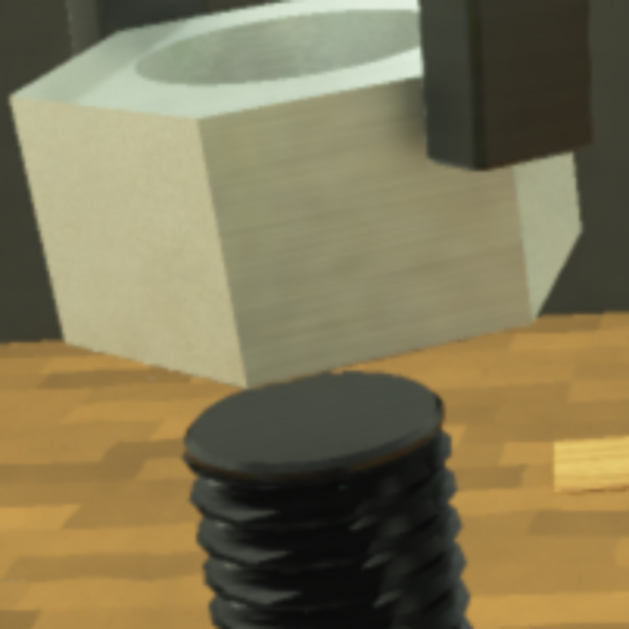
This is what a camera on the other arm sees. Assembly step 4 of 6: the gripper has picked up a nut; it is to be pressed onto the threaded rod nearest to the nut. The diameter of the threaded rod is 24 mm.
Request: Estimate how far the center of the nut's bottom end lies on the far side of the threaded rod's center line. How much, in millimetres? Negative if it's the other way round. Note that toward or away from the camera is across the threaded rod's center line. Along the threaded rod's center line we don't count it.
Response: -5.0
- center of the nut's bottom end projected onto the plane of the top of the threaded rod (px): (351, 430)
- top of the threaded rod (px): (313, 414)

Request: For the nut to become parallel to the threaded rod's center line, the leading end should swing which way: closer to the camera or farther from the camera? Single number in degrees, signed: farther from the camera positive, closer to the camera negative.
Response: -1
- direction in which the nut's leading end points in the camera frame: [0.12, 0.91, 0.40]

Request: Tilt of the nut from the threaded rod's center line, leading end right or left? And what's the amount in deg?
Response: 2° right
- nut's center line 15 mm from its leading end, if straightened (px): (308, 110)
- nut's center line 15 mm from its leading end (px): (303, 111)

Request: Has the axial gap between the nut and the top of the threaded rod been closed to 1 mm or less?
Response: no
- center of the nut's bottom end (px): (332, 288)
